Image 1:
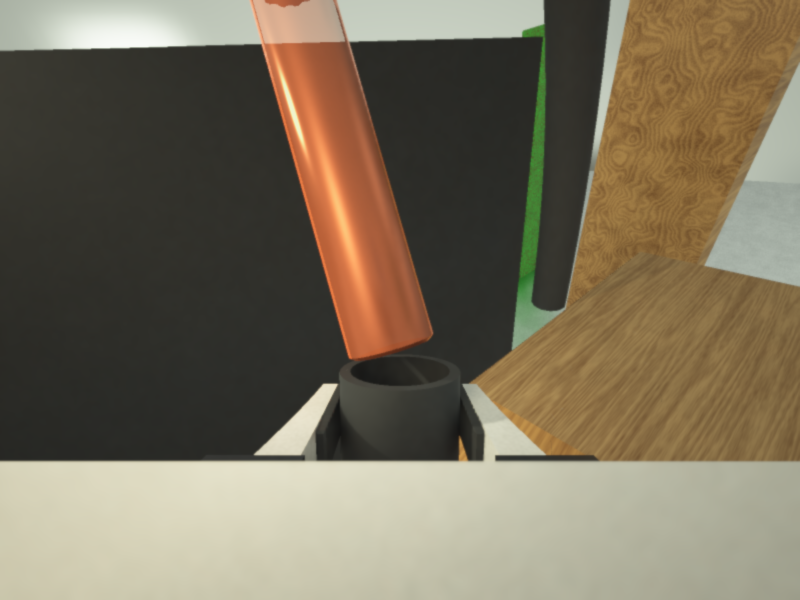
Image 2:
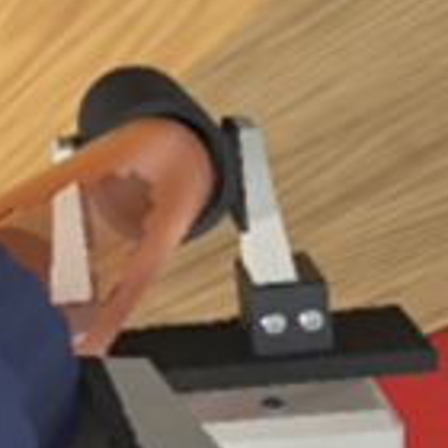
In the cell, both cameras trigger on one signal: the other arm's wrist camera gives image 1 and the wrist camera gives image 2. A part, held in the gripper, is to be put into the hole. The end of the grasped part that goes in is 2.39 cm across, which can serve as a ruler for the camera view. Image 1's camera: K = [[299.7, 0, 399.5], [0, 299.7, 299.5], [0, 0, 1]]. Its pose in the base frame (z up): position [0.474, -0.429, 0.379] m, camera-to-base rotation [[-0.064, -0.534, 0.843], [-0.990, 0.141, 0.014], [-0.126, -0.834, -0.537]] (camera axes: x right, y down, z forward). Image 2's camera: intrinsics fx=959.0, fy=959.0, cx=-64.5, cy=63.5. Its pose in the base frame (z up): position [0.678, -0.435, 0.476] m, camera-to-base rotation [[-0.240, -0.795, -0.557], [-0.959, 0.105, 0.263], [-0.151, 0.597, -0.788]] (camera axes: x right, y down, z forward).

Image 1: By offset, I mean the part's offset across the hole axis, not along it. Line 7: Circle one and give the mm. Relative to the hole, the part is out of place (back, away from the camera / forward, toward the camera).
Back, away from the camera, 1.9 mm
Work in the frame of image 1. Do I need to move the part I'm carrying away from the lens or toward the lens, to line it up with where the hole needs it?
I need to move it toward the lens.
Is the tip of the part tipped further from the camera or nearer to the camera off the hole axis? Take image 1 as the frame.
nearer
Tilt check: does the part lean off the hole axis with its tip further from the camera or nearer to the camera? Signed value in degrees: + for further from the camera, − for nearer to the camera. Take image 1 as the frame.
-6.0
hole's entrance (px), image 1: (399, 368)
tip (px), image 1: (392, 348)
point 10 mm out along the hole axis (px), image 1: (399, 332)
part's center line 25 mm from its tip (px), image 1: (367, 261)
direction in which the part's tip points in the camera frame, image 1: [0.27, 0.96, -0.03]
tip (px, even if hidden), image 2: (154, 173)
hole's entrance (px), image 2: (162, 174)
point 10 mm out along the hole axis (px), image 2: (168, 186)
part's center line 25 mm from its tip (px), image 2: (129, 195)
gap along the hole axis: 5.2 mm
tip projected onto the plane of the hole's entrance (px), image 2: (151, 167)
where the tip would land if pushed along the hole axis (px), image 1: (392, 366)
